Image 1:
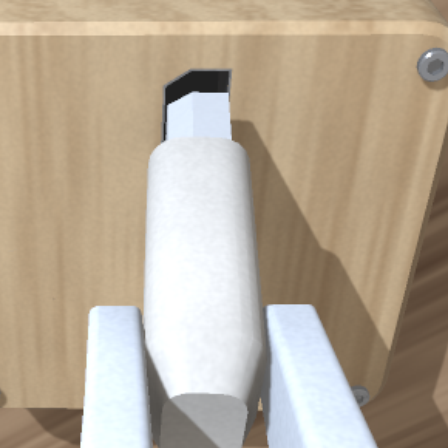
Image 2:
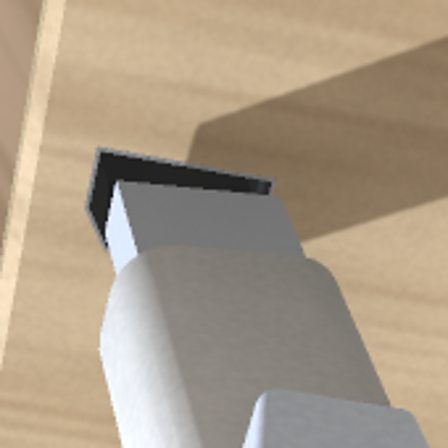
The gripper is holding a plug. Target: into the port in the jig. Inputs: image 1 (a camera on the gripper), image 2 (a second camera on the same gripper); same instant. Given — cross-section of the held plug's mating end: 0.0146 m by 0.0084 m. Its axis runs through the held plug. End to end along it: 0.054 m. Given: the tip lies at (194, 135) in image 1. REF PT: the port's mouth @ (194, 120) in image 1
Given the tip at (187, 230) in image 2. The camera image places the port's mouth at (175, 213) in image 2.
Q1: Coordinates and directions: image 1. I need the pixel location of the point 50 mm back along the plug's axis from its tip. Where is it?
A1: (201, 401)
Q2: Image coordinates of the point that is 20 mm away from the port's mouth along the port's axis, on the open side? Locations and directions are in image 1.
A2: (203, 187)
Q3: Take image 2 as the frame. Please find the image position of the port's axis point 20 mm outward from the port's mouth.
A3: (182, 335)
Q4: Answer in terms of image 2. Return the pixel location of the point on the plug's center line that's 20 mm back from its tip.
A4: (234, 367)
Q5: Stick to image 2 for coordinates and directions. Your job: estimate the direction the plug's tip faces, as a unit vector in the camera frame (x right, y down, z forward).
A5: [-0.14, -0.70, 0.70]
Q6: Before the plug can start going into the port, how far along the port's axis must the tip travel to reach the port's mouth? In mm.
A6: 2.5 mm
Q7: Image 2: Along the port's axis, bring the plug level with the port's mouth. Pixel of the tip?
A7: (186, 216)
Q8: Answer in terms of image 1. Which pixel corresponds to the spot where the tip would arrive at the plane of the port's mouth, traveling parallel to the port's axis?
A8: (193, 127)
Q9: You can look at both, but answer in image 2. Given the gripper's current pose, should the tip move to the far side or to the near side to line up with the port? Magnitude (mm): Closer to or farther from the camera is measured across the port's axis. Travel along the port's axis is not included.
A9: near side, 0.4 mm
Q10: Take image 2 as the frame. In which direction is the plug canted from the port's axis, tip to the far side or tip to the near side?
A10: near side
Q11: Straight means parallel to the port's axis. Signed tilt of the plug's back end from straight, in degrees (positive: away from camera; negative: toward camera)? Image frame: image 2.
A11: +4°
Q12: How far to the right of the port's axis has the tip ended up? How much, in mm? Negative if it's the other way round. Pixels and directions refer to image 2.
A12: 1.0
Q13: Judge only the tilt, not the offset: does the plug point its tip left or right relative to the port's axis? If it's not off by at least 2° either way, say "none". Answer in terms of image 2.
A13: left
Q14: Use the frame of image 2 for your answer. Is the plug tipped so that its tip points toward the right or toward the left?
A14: Its tip points toward the left.
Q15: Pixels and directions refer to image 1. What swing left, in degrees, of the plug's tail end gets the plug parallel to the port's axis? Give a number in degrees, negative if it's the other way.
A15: -4
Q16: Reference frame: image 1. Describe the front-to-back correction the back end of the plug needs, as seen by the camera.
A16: Leaning toward the camera
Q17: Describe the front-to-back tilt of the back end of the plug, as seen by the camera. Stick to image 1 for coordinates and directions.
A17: Leaning away from the camera
